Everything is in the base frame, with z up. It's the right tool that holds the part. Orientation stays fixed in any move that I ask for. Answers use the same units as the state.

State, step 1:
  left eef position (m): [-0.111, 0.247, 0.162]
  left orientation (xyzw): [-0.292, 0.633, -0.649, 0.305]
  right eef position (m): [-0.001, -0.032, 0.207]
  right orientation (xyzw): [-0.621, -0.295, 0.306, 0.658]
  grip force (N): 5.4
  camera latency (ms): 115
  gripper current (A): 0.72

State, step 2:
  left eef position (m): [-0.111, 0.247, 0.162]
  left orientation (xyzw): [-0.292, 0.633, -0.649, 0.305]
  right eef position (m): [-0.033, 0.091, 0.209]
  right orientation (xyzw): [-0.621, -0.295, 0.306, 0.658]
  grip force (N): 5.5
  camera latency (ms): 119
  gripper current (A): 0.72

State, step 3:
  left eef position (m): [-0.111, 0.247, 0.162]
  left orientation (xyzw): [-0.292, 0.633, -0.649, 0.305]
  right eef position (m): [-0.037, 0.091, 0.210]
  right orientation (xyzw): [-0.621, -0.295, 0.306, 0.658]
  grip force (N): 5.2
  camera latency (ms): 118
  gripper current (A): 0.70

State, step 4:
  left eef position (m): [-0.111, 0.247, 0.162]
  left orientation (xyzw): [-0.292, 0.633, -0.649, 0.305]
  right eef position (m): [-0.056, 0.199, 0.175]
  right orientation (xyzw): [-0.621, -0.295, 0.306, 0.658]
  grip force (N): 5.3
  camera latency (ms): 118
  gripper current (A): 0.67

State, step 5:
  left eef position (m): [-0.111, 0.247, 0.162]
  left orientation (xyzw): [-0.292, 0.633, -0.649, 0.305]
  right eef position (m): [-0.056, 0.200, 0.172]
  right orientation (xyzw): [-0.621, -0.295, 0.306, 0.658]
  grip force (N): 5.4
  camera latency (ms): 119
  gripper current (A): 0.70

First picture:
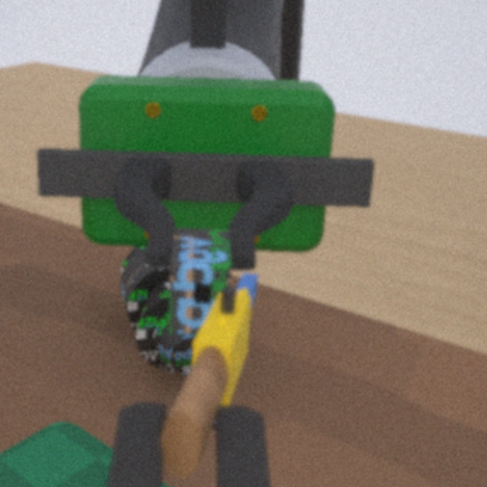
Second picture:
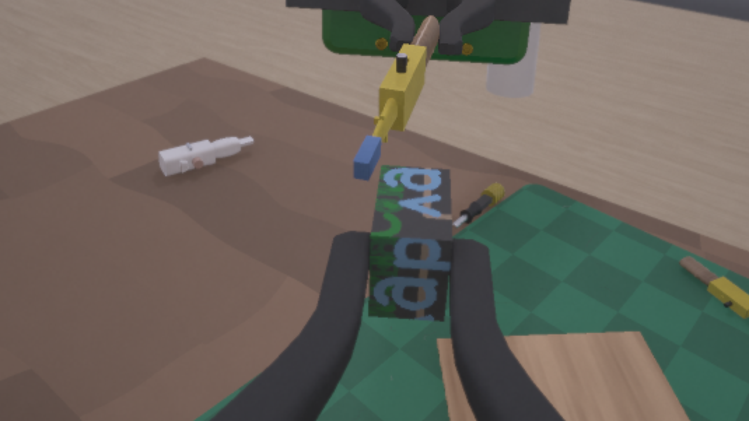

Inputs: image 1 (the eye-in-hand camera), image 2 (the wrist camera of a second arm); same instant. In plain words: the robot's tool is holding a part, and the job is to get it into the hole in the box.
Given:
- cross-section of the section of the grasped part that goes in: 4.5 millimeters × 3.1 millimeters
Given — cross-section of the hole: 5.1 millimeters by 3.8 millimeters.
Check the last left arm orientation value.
[-0.292, 0.633, -0.649, 0.305]
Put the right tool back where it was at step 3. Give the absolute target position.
[-0.037, 0.091, 0.210]
